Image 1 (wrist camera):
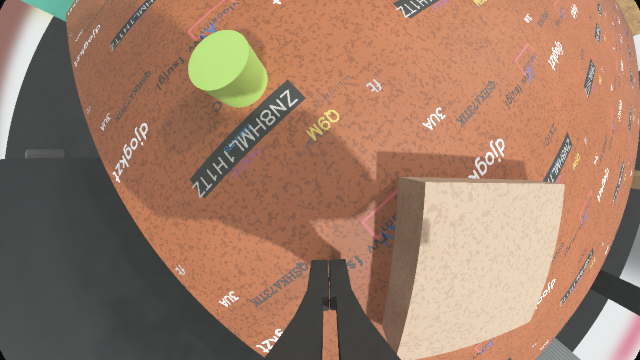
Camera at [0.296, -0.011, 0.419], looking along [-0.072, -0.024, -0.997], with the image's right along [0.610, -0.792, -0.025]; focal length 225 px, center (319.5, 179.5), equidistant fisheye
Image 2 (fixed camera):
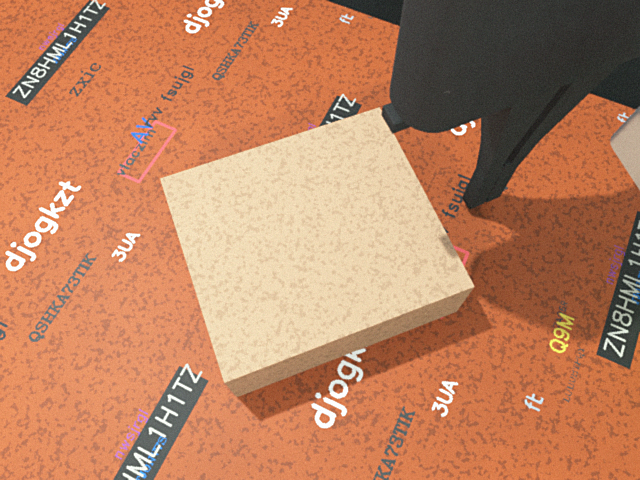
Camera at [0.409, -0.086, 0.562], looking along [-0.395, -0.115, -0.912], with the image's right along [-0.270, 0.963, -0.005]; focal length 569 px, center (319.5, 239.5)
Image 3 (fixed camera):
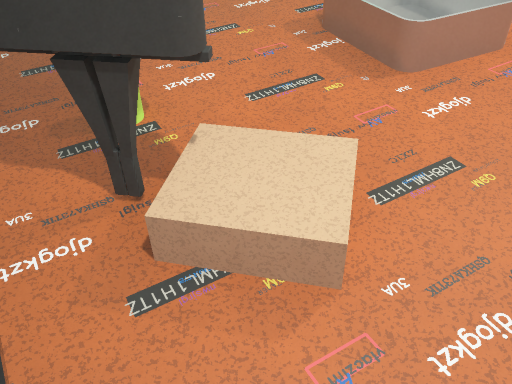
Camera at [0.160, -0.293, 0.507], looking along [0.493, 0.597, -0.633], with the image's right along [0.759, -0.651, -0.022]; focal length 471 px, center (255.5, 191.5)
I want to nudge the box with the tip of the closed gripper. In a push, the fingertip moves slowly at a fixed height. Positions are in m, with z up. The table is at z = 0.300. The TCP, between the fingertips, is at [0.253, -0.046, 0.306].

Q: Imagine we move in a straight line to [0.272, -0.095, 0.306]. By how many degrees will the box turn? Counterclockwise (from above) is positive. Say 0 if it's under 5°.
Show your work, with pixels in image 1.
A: The push goes from [328, 265] to [412, 284].
In image 1, it goes mostly right.
The center of mass is at [483, 264]. Projected to the push's height, it's at [472, 257].
The push's line passes below the center of mass.
Pushing right, below the center of mass, turns it counterclockwise.
Answer: 9
